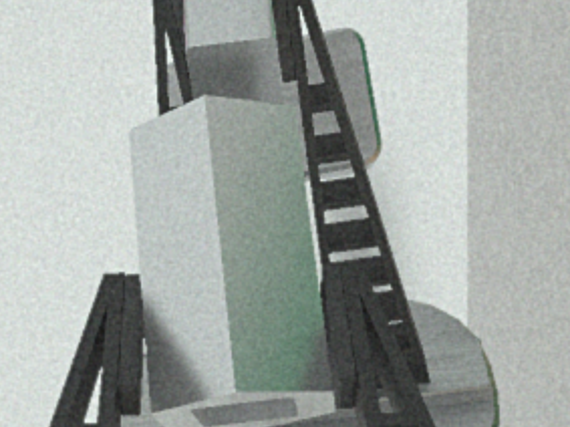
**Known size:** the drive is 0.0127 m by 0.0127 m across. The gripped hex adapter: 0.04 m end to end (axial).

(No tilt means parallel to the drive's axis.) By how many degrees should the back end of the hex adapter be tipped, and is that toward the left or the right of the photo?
2°, toward the left.
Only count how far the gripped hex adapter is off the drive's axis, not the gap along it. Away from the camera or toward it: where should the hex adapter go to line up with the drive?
Toward it
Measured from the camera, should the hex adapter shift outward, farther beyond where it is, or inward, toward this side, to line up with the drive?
Inward
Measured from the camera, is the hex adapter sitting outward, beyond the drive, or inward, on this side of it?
Outward
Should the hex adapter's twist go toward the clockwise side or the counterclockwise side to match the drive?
clockwise
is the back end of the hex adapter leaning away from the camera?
yes
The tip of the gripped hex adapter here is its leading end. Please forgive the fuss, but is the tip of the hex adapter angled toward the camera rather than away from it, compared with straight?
Yes
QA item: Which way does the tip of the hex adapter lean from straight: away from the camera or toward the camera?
The tip leans 20° toward the camera.
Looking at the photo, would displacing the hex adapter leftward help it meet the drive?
No
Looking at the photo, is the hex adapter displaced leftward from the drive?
Yes
